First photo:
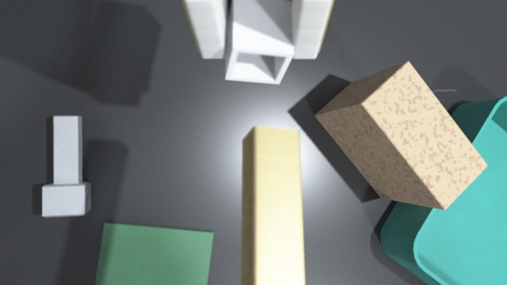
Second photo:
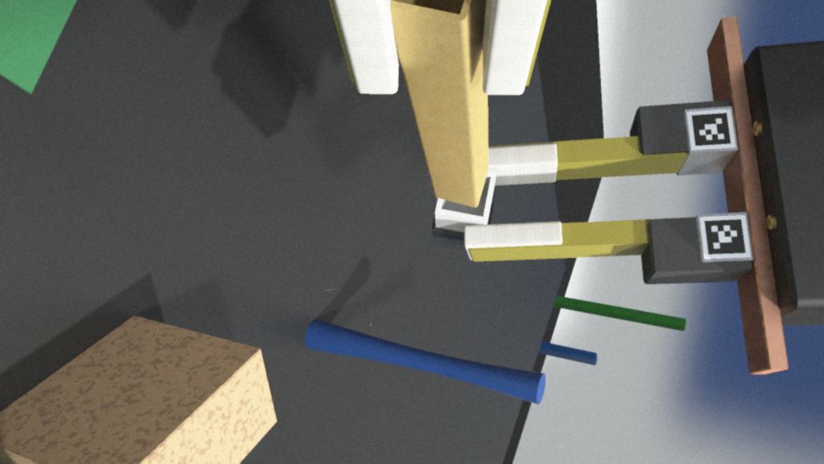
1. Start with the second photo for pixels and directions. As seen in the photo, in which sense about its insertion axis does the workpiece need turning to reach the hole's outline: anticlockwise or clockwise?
anticlockwise
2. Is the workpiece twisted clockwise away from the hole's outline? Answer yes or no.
Yes
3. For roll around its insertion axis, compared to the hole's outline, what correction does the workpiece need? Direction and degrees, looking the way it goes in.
Counterclockwise 5°
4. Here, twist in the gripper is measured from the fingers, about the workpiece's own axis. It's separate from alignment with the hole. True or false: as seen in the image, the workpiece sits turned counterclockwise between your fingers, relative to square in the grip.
False
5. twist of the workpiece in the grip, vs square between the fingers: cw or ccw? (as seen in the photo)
cw
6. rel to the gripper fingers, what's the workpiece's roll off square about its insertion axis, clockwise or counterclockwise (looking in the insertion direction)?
clockwise
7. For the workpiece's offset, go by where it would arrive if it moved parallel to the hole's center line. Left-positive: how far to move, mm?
-1.9 mm
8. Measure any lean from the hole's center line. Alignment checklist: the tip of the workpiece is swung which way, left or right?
right
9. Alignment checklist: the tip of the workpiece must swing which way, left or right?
left
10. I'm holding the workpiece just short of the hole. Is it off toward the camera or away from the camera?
It's off toward the camera.
